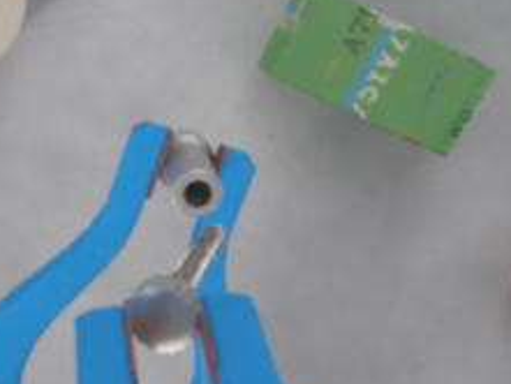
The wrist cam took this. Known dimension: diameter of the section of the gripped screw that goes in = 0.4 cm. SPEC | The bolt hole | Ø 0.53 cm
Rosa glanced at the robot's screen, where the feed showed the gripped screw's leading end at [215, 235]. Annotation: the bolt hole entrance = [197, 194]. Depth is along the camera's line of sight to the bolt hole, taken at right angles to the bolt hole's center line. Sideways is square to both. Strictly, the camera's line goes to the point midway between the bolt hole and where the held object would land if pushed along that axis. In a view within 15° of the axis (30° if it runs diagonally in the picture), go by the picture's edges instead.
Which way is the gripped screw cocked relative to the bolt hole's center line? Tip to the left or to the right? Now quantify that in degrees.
23° right
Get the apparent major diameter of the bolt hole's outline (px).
30
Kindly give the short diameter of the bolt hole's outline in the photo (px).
27
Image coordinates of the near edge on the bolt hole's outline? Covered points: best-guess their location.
[192, 181]
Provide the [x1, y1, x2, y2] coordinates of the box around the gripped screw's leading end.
[203, 223, 227, 246]
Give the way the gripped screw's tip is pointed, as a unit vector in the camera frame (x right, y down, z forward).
[0.40, -0.34, 0.85]
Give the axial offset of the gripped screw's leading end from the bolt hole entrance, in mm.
20.0
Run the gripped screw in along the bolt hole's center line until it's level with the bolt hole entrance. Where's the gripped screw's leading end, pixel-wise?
[198, 193]
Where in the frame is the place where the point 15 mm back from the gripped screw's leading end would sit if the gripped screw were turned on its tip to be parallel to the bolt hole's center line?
[231, 274]
